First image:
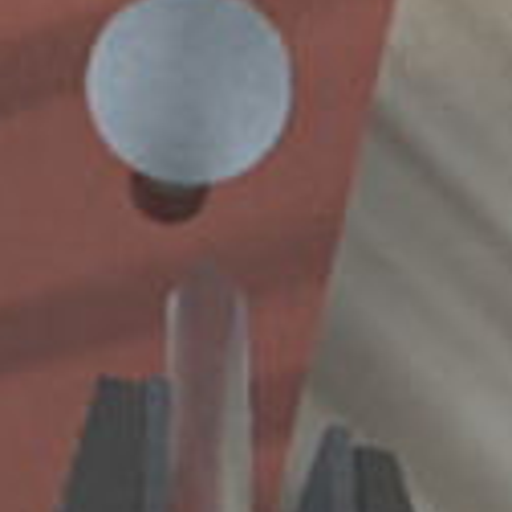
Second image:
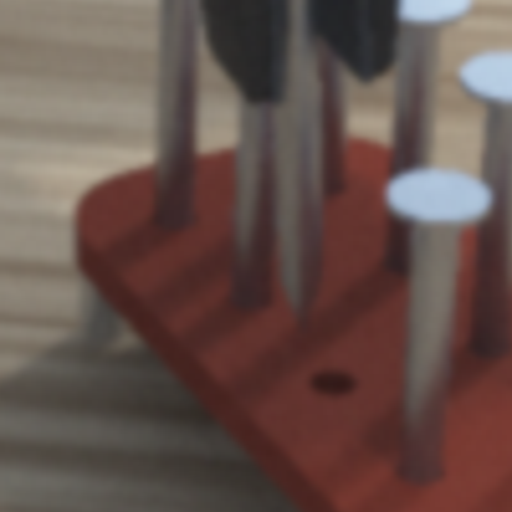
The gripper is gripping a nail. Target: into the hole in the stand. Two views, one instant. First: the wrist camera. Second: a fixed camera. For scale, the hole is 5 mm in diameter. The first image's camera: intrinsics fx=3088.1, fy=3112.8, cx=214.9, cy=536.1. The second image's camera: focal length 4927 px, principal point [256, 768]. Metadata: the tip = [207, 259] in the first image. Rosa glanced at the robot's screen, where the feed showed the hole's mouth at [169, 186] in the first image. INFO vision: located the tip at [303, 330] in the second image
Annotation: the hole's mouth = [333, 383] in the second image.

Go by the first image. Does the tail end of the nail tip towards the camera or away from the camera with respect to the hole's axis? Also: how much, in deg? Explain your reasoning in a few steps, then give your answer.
If it were straight, the nail would be seen about 24° from end-on
It's seen about 25° from end-on
Its tail end leans 25 - 24 = 1° away from the camera, so its tip points towards the camera
Answer: away, 1°
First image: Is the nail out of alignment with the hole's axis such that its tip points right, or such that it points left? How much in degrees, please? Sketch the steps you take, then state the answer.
Tip at [207, 259]
30 mm back along its center line: [206, 508]
If it were straight, that would be at [166, 494]
The difference has a component of 41.7 px right
At about 19.39 px/mm, that's 41.7 / 19.39 = 2.2 mm
Its tail end leans asin(2.2 / 30) = 4° that way, so its tip points left
Answer: left, 4°
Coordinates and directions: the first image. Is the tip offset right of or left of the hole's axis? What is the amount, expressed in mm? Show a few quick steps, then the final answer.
Tip at [207, 259], hole at [169, 186]
Gap along the axis ≈ 6.3 mm
Pushed straight in, it lands at [215, 218]
Its miss has a component of 51.0 px right
Scale that way ≈ 16.22 px/mm
Offset = 51.0 / 16.22 = 3.1 mm
Answer: right, 3.1 mm
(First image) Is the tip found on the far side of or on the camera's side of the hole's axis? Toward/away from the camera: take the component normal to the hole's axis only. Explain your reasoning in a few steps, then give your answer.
The first image: tip at [207, 259], hole at [169, 186]
The second image: tip at [303, 330], hole at [333, 383]
Let g be the gap along the axis, d the offset away from the first image's camera, and s the offset to the right in the first image
s ≈ 3.1 mm
In the first image it looks 3.7 mm out along the axis: 0.39 g + 0.92 d - 0.02 s = 3.7
In the second image it looks 5.2 mm out along the axis: 0.85 g + 0.45 d - 0.27 s = 5.2
Solving: g = 6.4 mm, d = 1.4 mm
Answer: far side
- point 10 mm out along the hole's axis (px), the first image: [155, 251]
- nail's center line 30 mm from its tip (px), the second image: [295, 75]
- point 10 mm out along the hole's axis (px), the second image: [338, 300]
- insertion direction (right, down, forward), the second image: [-0.04, 0.81, 0.59]
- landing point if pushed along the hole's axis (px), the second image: [300, 382]
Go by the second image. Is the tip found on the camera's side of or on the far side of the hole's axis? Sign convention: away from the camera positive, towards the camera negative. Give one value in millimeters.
-0.3
